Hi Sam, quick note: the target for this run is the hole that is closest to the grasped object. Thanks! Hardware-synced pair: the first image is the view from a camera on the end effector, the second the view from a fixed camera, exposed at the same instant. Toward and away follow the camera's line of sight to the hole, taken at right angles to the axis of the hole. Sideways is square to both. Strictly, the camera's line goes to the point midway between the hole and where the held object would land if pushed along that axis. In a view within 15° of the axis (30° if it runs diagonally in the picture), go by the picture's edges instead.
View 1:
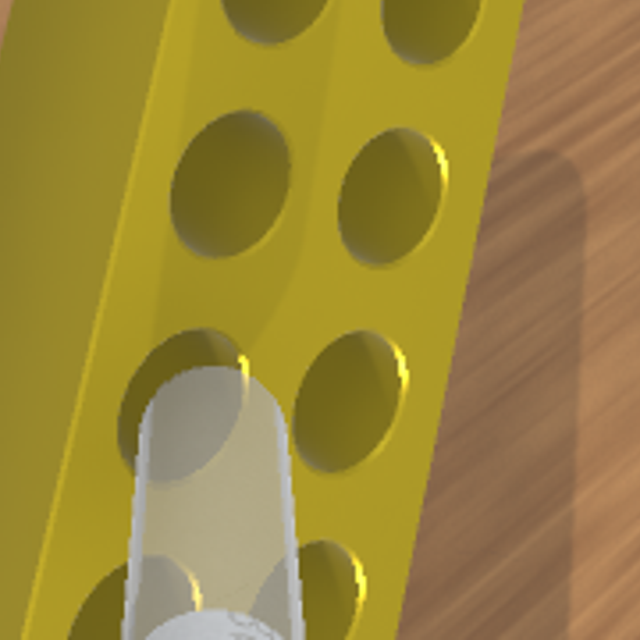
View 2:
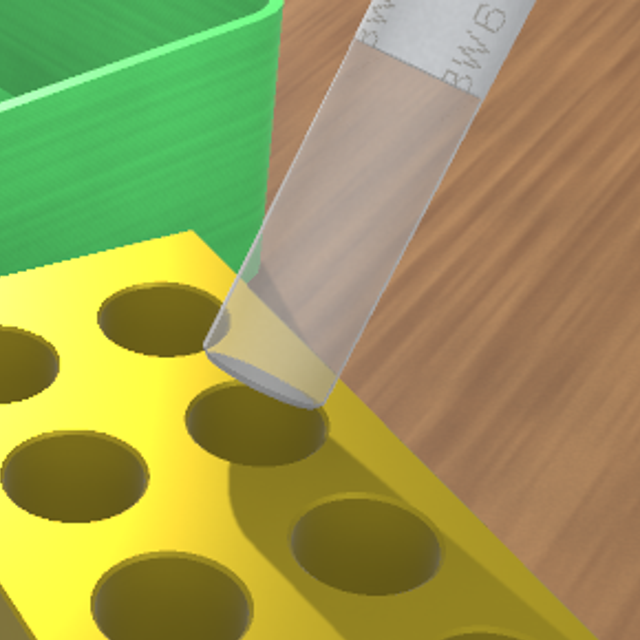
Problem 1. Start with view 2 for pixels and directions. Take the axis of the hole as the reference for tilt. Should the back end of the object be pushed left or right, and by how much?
Left, 21°

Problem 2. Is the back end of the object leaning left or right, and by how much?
Right, 21°

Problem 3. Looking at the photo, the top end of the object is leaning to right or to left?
right

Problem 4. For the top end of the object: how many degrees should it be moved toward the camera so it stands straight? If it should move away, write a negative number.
+25°

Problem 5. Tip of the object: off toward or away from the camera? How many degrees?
Toward, 25°
